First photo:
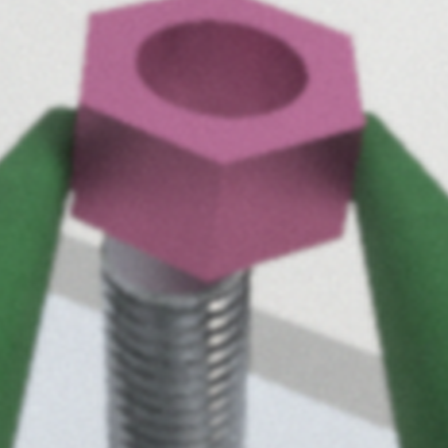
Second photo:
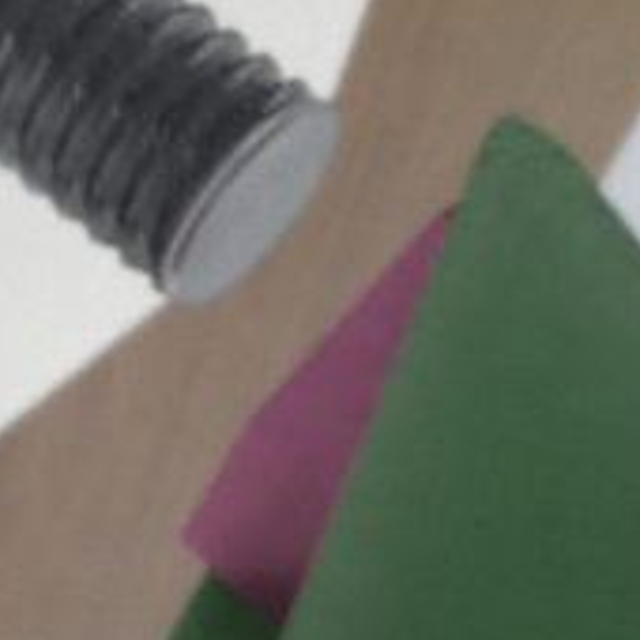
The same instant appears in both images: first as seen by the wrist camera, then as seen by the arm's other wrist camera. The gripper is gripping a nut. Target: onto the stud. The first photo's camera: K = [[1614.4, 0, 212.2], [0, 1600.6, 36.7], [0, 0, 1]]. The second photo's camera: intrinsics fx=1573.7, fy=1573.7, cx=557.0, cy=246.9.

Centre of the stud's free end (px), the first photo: (176, 242)
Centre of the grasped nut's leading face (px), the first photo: (206, 181)
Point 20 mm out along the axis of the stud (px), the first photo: (176, 122)
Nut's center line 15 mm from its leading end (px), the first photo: (219, 80)
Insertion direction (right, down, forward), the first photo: [-0.01, 0.80, 0.60]
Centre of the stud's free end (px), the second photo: (260, 207)
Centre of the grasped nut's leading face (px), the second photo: (348, 345)
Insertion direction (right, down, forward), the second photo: [-0.79, -0.60, 0.13]
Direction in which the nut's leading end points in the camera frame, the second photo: [-0.75, -0.65, 0.04]
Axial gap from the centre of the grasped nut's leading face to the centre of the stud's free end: 12.0 mm
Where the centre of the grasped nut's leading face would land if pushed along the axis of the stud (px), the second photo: (226, 249)
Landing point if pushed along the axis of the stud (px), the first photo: (205, 251)
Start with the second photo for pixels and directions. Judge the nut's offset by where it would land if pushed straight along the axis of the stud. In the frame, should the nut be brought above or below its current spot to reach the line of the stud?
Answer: Above
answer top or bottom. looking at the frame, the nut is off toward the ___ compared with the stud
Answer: bottom
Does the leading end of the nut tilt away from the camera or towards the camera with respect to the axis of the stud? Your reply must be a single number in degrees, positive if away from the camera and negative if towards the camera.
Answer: -5
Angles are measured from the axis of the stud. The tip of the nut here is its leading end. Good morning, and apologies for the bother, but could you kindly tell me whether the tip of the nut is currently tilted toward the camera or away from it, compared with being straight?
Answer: Toward
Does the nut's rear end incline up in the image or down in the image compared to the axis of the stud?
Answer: Down
